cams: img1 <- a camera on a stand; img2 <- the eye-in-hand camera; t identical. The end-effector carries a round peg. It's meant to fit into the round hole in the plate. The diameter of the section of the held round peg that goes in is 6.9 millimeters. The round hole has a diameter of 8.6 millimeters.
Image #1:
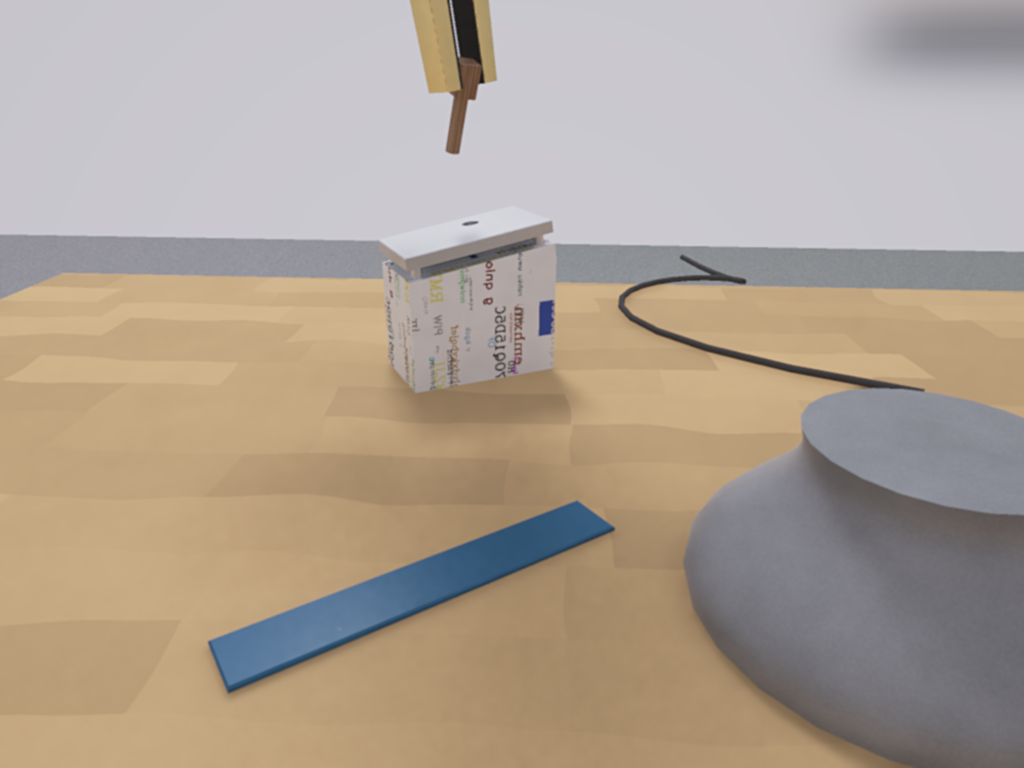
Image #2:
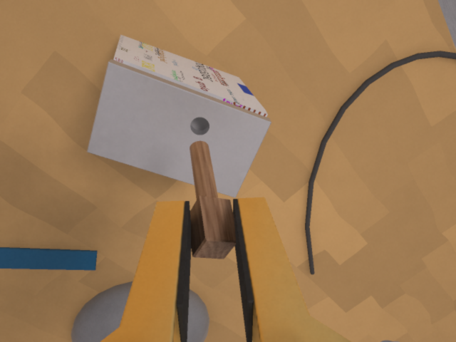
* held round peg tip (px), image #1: (452, 151)
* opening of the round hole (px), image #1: (470, 223)
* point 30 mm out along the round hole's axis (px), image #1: (460, 160)
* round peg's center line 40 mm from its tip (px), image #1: (466, 63)
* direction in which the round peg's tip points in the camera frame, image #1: [-0.21, 0.78, 0.59]
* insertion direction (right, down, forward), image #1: [0.13, 0.88, 0.46]
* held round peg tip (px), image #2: (199, 147)
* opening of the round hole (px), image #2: (199, 126)
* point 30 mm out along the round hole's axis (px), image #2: (199, 154)
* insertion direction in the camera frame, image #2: [-0.06, -0.47, 0.88]
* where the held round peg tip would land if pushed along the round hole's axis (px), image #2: (199, 116)
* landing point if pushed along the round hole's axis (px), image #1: (464, 222)
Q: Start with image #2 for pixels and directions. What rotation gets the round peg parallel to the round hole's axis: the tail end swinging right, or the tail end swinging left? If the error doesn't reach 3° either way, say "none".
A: left
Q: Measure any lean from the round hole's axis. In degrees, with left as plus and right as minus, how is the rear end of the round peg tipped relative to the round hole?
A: -7°
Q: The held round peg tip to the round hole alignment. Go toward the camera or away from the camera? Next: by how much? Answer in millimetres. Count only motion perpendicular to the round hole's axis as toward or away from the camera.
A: away, 5 mm
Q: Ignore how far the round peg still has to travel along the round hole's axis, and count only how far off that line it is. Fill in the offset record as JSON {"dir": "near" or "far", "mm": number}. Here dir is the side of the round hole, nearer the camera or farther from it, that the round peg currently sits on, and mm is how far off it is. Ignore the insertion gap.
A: {"dir": "near", "mm": 5}
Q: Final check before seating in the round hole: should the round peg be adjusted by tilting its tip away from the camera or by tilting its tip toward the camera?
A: It should be adjusted by tilting its tip 20° away from the camera.
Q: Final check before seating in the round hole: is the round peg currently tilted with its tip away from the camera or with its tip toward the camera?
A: It is tilted with its tip 20° toward the camera.
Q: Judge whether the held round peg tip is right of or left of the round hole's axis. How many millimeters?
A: 0 mm
